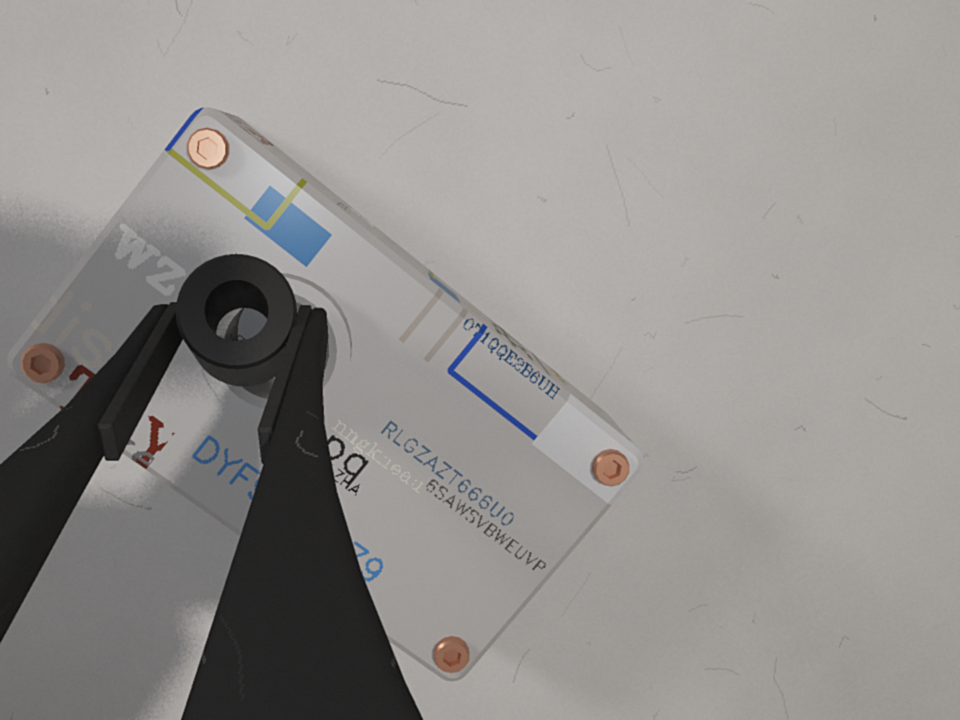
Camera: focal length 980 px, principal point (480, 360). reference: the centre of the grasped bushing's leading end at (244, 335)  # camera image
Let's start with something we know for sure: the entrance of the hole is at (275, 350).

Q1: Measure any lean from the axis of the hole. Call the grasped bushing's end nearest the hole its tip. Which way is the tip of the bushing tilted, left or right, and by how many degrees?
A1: Left, 5.2 degrees

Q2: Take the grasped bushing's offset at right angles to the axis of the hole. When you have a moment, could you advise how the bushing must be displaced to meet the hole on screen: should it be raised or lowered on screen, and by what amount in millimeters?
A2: Lowered, 3.6 mm

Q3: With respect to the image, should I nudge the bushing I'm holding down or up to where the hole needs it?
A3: down

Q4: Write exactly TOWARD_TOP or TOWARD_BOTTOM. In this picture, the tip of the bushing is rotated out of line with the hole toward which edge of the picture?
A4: TOWARD_BOTTOM

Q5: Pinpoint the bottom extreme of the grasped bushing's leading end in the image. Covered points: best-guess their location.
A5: (246, 386)

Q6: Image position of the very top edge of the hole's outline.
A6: (273, 298)

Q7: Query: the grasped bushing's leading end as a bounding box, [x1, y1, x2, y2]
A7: [190, 284, 297, 386]

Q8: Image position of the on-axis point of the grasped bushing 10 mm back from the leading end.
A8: (240, 322)

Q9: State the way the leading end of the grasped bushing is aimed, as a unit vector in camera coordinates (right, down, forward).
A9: [-0.18, 0.15, 0.97]

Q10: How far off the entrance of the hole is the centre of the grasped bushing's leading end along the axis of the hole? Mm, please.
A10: Can't tell exactly when looking along the axis: roughly 0 to 12 mm. A side view would help.

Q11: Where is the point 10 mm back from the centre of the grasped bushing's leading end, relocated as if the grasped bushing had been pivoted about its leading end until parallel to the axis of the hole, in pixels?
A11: (234, 346)

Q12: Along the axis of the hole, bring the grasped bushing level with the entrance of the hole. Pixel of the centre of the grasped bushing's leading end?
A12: (249, 329)
